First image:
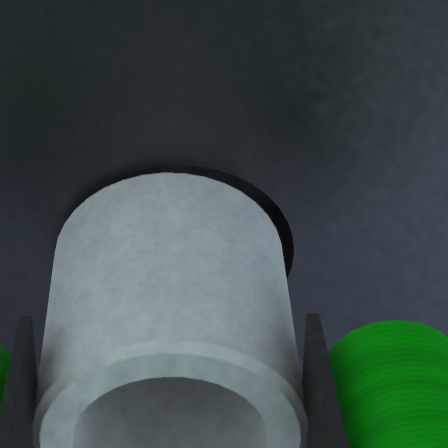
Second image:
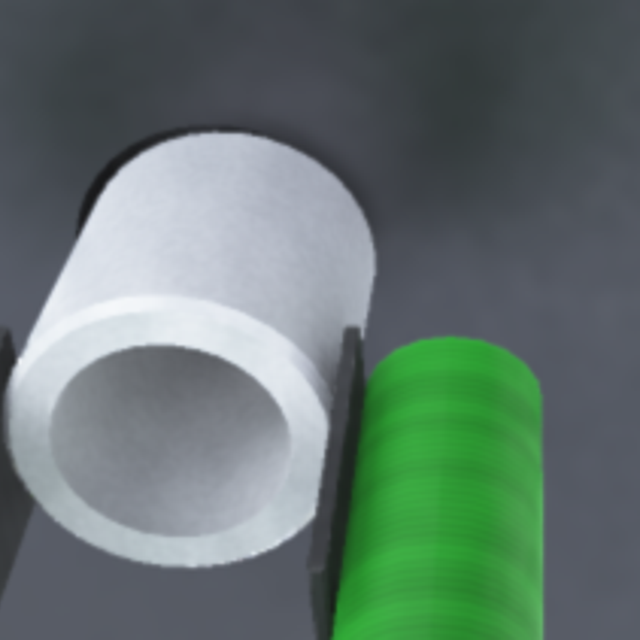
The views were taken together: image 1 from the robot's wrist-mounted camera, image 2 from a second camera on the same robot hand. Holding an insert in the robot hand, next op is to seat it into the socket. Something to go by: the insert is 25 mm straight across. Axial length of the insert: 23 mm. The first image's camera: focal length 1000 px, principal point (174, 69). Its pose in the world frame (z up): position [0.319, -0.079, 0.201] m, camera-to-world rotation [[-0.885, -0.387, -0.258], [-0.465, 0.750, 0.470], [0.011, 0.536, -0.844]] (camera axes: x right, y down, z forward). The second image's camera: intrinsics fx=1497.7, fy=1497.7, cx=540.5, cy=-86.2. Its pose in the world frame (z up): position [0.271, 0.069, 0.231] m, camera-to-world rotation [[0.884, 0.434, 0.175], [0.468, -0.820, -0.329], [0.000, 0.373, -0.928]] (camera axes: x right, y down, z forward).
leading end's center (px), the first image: (168, 262)
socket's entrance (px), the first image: (179, 256)
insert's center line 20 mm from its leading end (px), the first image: (170, 413)
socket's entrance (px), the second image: (220, 250)
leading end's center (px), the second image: (231, 257)
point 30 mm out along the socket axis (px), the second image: (134, 500)
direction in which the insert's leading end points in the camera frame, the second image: [0.00, -0.37, 0.93]
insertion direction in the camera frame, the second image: [0.00, -0.37, 0.93]
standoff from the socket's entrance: 1.0 mm
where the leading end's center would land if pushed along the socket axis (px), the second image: (234, 250)
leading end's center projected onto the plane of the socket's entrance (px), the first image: (168, 256)
